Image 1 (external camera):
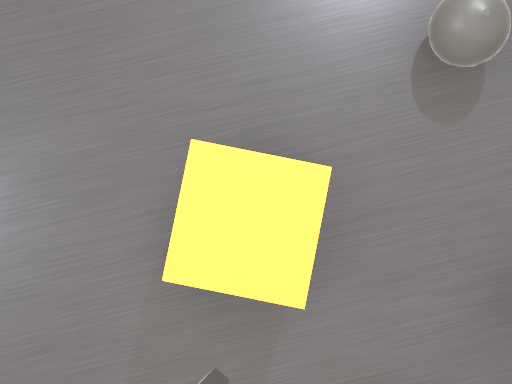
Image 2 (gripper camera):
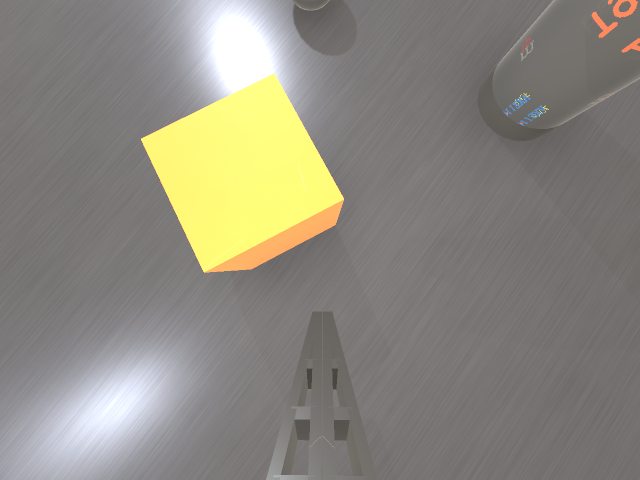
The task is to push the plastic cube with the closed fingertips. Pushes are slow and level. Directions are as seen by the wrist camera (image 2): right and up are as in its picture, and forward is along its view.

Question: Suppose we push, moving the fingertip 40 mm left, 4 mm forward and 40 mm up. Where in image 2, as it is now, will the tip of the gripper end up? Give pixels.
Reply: (238, 232)

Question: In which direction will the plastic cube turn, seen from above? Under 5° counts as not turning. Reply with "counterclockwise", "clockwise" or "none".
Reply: clockwise

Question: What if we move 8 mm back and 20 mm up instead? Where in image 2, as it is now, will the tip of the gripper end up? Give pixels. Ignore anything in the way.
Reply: (322, 278)
